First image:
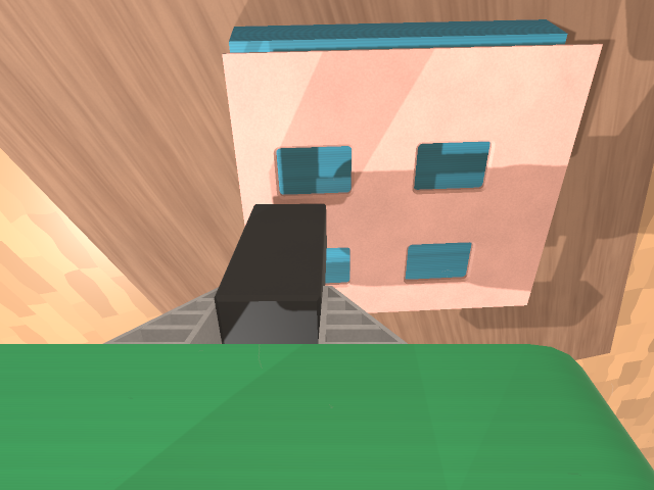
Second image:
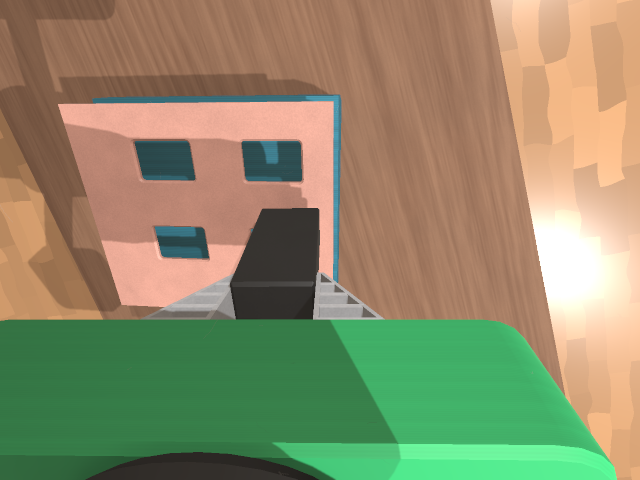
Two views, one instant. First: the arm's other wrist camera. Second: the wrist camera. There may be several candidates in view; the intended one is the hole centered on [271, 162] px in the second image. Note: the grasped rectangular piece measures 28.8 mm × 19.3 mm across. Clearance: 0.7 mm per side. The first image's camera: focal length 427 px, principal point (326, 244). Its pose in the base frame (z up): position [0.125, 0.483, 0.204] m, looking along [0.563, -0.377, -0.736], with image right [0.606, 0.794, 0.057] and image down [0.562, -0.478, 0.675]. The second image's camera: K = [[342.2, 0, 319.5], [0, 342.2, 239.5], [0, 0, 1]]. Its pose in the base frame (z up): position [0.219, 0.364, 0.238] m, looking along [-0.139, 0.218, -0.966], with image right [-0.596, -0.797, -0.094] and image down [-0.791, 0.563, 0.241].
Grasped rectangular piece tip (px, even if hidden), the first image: (291, 224)
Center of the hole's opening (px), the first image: (318, 268)
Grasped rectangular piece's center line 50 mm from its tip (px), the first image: (276, 295)
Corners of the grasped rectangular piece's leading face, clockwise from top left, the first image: (257, 205), (323, 205), (324, 242), (260, 243)
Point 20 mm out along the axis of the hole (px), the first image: (319, 295)
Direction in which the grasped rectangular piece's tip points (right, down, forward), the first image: [0.02, -0.47, 0.88]
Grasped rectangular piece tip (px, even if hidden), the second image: (291, 224)
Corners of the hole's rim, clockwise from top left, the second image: (239, 141), (300, 141), (301, 183), (244, 182)
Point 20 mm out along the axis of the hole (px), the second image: (261, 172)
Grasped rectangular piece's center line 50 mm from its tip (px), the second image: (279, 281)
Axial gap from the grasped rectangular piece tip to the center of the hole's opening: 10.3 mm
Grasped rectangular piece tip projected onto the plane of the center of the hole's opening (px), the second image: (294, 217)
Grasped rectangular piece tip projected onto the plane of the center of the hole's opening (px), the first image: (291, 213)
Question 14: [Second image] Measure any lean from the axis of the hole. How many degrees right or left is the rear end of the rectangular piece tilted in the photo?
4° right.
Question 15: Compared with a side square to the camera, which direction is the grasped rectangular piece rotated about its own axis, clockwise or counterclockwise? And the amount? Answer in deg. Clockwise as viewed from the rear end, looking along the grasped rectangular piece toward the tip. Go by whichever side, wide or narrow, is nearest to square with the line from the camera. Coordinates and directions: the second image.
Counterclockwise, 14°
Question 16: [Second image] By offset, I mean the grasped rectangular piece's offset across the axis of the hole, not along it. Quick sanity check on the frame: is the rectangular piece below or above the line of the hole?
Below
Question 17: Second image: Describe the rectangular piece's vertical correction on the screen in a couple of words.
Move it up
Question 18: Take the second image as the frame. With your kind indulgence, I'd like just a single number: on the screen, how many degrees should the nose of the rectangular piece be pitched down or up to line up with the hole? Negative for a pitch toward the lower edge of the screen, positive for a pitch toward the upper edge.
-3°
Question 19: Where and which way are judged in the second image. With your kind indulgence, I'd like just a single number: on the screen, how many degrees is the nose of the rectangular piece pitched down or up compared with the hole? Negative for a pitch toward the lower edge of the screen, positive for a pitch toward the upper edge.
+3°
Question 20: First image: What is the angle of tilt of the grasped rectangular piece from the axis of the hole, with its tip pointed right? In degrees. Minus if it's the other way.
4
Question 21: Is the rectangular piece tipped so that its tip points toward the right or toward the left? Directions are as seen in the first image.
Its tip points toward the right.
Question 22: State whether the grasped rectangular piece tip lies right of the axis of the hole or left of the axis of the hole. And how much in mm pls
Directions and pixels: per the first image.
Left, 11.2 mm
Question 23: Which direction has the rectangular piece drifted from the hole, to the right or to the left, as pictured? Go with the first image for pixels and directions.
It has drifted to the left.
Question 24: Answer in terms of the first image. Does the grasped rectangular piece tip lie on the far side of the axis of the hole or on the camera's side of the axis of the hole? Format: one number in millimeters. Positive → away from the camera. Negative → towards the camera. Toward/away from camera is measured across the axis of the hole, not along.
-29.2
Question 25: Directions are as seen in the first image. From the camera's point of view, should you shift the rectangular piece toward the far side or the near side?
The far side
